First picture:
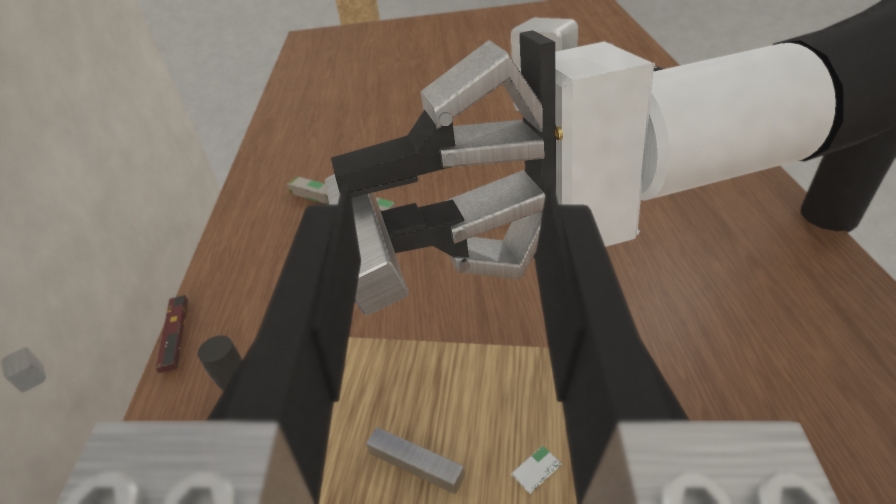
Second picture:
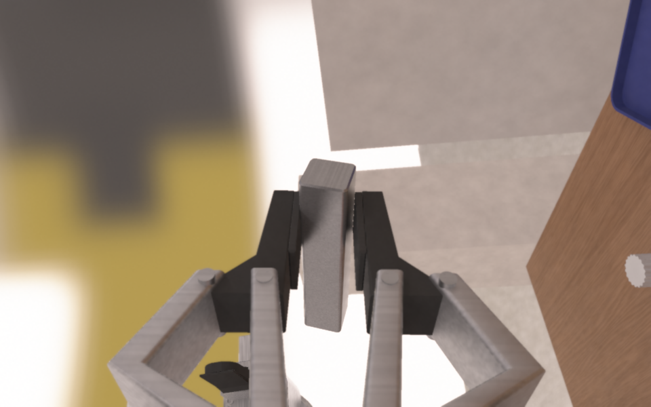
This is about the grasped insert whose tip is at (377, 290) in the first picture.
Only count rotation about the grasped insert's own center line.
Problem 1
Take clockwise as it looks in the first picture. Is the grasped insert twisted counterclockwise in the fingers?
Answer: Yes
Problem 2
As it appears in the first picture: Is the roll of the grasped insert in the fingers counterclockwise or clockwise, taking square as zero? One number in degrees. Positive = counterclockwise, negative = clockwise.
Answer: 14
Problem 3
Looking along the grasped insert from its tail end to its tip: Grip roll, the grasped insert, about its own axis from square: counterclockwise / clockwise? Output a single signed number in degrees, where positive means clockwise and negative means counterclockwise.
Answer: 14
